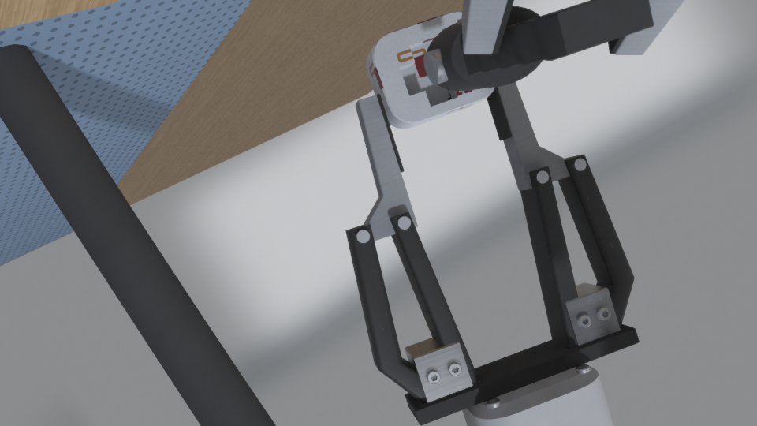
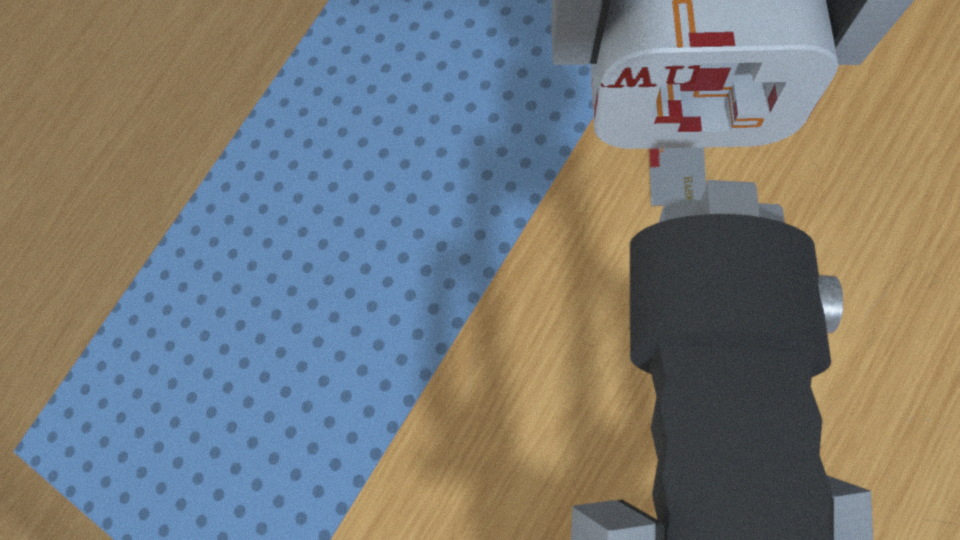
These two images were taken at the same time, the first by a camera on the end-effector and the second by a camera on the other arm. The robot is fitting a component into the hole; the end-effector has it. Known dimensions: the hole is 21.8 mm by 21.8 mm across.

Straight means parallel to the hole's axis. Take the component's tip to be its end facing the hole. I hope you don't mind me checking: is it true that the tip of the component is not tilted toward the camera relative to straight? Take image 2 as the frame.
Yes
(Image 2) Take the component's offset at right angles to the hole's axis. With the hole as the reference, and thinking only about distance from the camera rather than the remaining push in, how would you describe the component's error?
Closer to the camera than the target
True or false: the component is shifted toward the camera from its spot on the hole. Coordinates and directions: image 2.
True
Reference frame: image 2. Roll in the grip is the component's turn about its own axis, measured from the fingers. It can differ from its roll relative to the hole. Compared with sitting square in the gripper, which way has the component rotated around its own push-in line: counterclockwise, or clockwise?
It has rotated counterclockwise, by 19 degrees.
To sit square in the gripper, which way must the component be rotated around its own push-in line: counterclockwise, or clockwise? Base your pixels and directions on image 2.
It must be rotated clockwise, by 19 degrees.
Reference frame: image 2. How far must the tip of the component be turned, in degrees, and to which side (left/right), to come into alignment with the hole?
2 degrees, left
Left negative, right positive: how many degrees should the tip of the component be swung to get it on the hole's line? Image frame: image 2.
-2°
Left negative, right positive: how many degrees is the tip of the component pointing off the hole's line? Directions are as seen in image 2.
2°
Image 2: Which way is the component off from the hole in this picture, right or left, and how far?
Left, 2 mm
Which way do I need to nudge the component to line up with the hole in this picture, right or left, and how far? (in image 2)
Right, 2 mm
